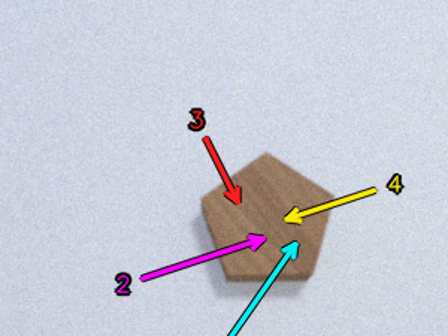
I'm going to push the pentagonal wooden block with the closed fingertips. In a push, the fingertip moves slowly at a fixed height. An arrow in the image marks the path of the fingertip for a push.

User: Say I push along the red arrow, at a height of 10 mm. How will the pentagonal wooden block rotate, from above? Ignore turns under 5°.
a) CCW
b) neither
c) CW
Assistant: a
